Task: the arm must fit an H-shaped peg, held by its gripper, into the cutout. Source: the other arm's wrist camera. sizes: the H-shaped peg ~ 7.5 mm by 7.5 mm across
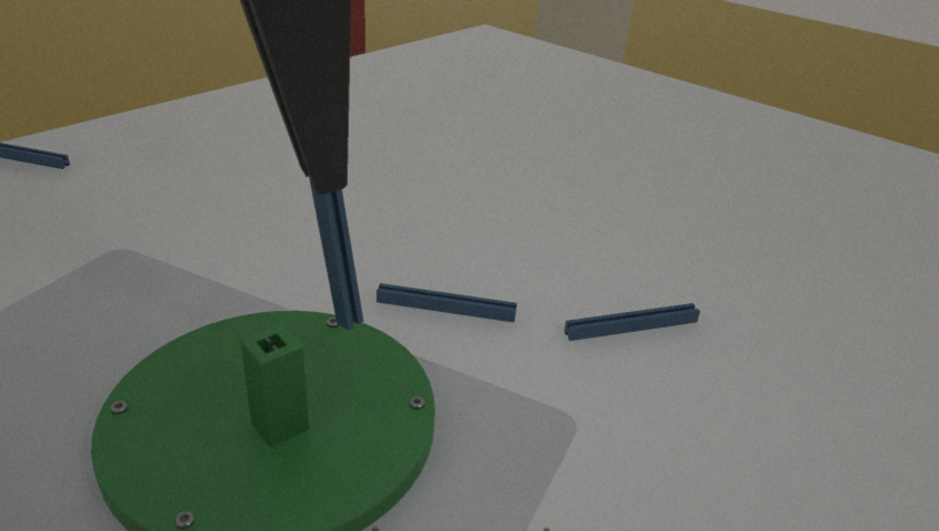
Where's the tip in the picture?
x=350, y=322

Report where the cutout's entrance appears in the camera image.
x=271, y=343

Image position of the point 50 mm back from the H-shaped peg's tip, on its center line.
x=330, y=209

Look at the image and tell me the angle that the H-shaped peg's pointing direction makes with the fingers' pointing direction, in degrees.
5°

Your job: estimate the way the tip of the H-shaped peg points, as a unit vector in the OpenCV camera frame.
[0.06, 0.85, 0.53]

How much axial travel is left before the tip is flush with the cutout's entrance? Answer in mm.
2.4 mm

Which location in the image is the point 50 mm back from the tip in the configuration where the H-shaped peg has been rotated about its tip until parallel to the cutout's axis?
x=346, y=209

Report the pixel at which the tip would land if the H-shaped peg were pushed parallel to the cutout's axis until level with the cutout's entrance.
x=350, y=327

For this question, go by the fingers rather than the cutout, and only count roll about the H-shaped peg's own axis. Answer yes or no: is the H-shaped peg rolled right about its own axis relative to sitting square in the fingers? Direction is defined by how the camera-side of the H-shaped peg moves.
yes

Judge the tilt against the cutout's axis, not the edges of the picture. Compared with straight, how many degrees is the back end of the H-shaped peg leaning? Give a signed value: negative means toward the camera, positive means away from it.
+2°

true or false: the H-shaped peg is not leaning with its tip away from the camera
true

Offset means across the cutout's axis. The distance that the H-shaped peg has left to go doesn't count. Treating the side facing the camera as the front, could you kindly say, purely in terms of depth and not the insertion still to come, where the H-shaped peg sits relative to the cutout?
Behind it

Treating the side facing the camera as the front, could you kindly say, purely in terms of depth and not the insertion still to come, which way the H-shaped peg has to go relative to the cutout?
Toward the front

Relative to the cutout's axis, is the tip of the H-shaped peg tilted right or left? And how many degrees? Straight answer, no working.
right, 6°

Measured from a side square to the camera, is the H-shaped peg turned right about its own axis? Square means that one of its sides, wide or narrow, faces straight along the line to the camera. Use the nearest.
yes

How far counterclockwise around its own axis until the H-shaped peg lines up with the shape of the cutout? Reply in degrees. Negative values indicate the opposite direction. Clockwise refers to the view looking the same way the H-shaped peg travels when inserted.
-7
